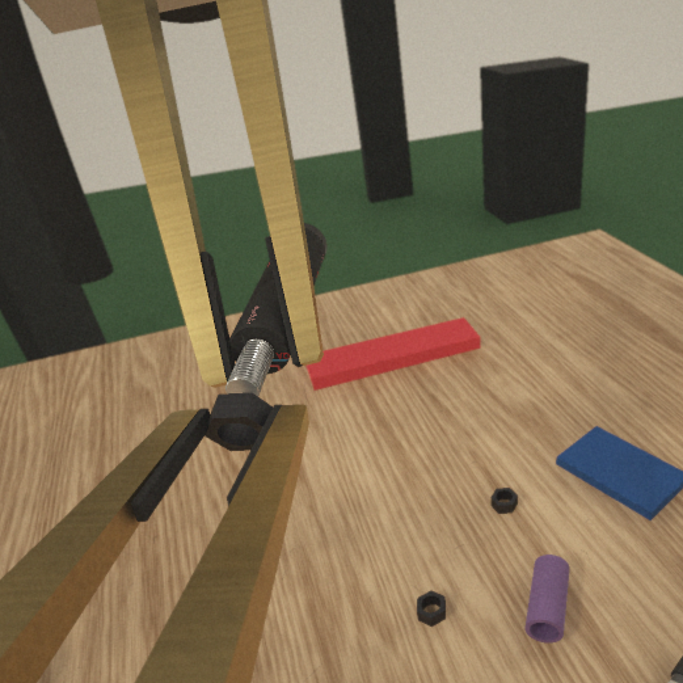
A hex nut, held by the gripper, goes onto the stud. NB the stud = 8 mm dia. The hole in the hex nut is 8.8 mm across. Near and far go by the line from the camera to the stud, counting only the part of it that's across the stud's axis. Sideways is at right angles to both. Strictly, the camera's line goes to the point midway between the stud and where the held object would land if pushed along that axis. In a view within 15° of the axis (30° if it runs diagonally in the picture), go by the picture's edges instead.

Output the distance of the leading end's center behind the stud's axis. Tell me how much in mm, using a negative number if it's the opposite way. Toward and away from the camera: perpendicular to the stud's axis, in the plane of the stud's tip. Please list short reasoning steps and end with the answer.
Leading end at [243, 409], stud at [242, 391]
Gap along the axis ≈ 8.0 mm
Pushed straight on, it lands at [252, 389]
Its miss has a component of 5.8 px toward the viewer
Scale that way ≈ 3.3 px/mm
Offset = 5.8 / 3.3 = 1.8 mm
=> -1.8
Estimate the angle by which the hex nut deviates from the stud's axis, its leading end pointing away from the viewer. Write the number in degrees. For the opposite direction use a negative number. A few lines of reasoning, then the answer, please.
If it were straight, the hex nut would be seen about 41° from end-on
It's seen about 55° from end-on
Its rear end leans 55 - 41 = 14° away from the viewer, so its leading end points toward the viewer
=> -14
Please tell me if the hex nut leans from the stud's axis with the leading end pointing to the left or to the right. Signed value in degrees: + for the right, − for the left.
-8
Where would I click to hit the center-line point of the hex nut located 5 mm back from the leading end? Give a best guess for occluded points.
[240, 427]
